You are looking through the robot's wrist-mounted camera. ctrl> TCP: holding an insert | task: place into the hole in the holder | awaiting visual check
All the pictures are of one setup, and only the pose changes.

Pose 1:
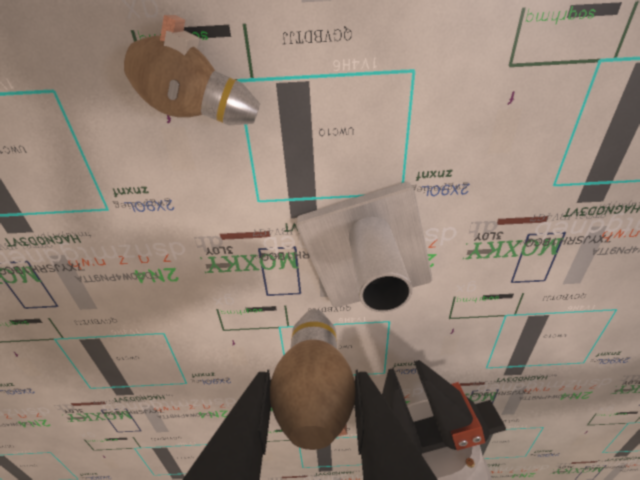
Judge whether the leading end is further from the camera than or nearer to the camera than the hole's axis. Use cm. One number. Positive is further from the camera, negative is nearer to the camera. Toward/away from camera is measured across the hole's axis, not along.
0.11
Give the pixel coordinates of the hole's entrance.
(385, 293)

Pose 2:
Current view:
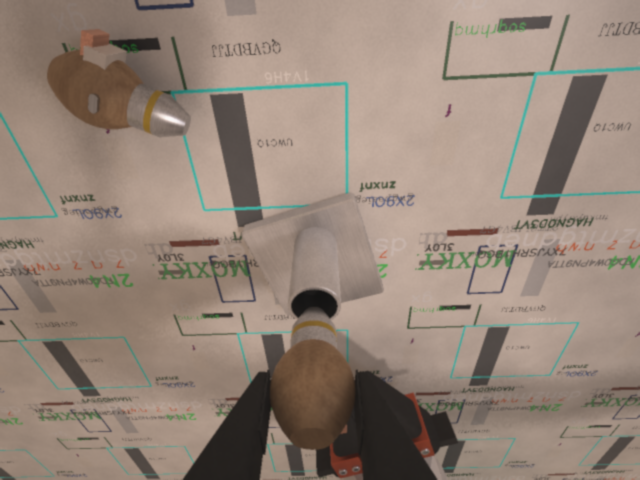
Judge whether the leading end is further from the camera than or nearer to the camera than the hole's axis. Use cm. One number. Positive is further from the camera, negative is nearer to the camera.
0.00
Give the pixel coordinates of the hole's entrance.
(314, 306)

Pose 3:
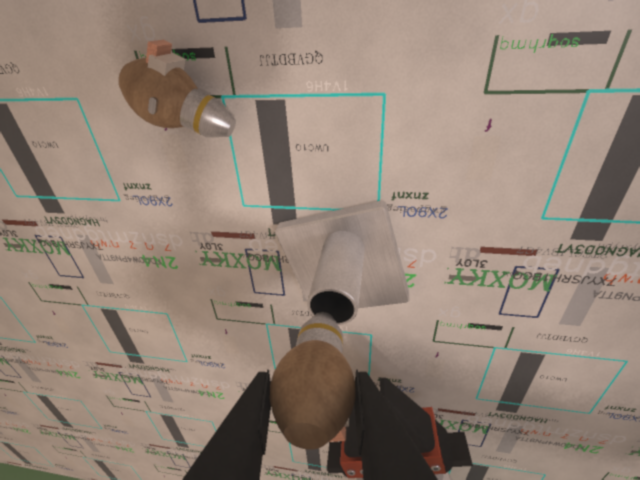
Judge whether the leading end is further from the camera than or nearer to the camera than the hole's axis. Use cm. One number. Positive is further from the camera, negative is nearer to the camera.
-0.13
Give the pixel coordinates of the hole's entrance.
(331, 307)

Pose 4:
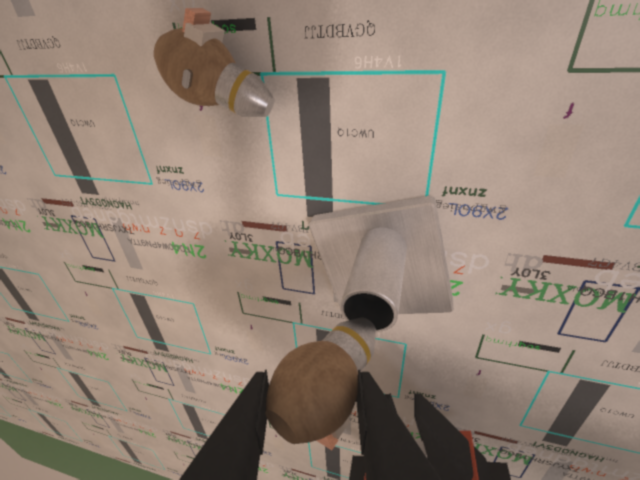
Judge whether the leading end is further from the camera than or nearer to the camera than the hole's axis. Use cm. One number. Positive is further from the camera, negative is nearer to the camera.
0.60
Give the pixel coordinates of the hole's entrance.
(368, 312)

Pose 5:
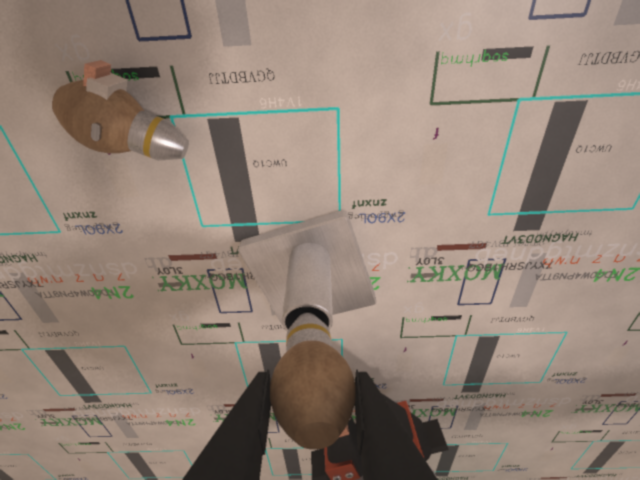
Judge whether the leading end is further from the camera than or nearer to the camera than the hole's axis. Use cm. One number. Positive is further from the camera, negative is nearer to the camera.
-0.68
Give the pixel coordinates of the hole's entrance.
(307, 322)

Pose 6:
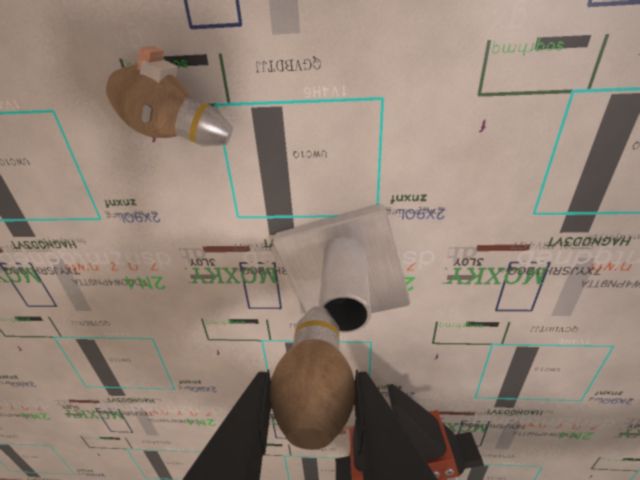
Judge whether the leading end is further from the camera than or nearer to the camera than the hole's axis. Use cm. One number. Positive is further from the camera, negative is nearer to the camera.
-0.41
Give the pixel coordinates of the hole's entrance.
(344, 314)

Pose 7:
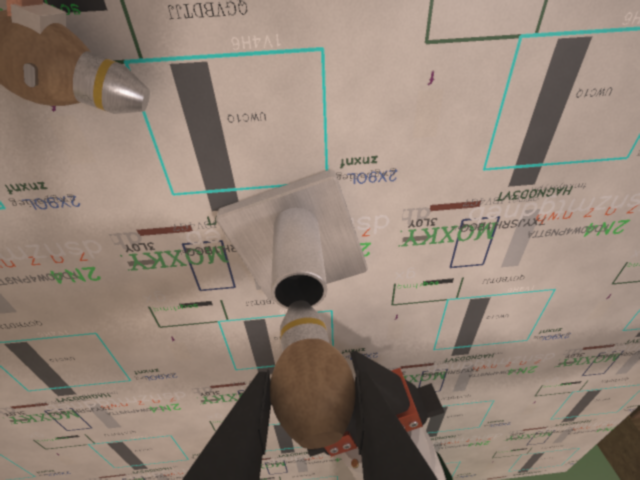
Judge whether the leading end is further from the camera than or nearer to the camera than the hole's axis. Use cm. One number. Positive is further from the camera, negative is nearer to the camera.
0.51
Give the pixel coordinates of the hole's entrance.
(299, 292)

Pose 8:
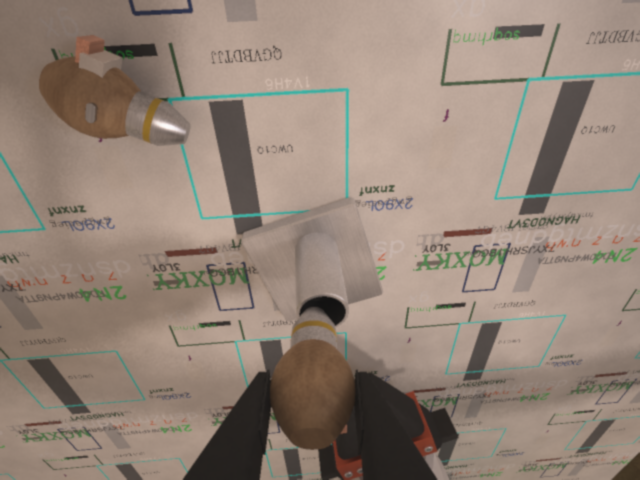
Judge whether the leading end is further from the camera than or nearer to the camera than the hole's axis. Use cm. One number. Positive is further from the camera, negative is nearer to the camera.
-0.24
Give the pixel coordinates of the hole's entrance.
(322, 313)
